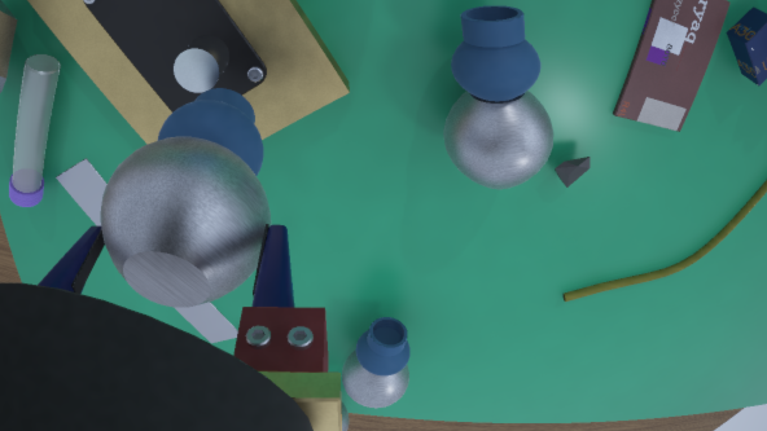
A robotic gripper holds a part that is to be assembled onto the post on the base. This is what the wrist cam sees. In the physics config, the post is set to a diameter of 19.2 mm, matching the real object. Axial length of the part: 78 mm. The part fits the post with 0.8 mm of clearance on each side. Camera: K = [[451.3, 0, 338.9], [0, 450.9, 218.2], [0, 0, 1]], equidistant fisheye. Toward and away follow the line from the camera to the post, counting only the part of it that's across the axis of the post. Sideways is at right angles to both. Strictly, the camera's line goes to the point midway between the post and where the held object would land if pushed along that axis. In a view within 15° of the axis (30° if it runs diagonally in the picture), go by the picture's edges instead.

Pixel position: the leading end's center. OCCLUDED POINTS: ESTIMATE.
(222, 116)

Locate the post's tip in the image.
(196, 71)

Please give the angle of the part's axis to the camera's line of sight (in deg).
34

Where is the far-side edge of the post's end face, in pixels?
(185, 89)

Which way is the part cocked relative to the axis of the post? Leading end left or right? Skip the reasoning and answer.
left

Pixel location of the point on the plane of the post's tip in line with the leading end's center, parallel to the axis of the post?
(230, 102)

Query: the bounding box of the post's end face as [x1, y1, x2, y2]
[173, 48, 219, 92]

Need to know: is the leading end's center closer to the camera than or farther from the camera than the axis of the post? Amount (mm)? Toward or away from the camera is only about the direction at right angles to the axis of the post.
4.2 mm farther

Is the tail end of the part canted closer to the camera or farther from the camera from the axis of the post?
farther

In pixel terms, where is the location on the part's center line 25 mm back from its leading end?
(208, 155)

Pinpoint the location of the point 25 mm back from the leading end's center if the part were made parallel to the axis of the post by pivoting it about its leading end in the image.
(206, 150)
